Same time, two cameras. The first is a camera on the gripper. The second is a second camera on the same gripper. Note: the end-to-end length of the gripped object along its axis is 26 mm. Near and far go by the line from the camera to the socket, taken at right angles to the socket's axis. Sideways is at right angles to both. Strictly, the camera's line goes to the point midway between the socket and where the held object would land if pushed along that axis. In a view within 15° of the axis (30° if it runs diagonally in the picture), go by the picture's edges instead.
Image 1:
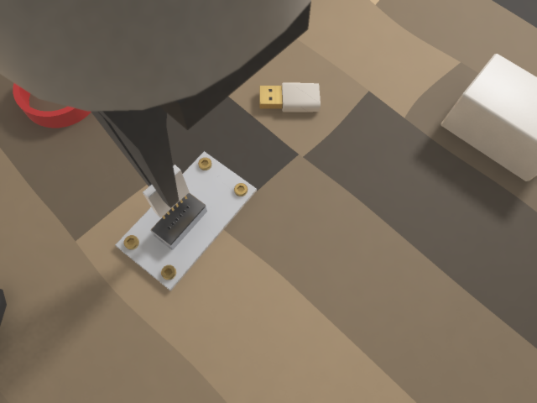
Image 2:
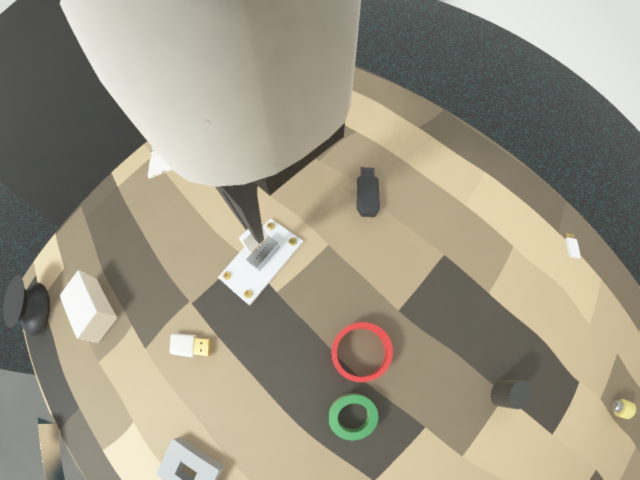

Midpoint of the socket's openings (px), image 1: (178,217)
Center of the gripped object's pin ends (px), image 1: (175,208)
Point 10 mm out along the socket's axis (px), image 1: (175,209)
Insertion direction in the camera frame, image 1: [-0.04, 0.39, 0.92]
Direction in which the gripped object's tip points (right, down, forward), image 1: [0.00, 0.41, 0.91]
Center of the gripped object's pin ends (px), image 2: (259,246)
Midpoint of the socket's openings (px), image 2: (262,251)
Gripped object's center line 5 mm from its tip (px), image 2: (257,244)
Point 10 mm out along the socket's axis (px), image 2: (258,245)
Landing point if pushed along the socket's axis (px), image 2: (262,252)
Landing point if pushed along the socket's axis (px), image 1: (178,215)

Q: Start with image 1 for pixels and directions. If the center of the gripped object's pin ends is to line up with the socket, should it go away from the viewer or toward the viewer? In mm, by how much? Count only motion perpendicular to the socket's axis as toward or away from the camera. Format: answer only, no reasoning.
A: Toward, 0.7 mm
